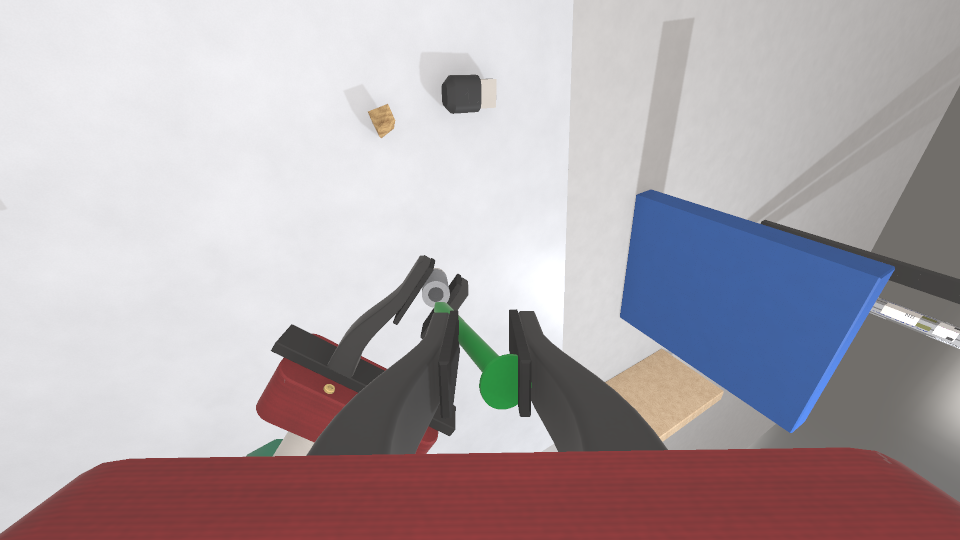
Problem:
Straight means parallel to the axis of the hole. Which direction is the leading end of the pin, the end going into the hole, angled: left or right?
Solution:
left
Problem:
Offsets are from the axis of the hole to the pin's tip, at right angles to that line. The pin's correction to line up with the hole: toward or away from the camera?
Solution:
Away
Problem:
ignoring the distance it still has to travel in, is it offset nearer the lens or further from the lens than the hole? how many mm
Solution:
nearer the lens, 1.2 mm
